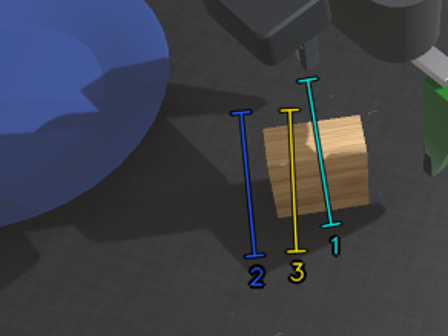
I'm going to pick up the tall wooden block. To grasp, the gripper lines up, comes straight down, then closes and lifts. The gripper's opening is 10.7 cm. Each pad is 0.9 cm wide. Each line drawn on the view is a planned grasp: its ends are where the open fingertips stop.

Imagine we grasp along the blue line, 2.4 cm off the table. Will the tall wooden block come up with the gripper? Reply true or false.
false
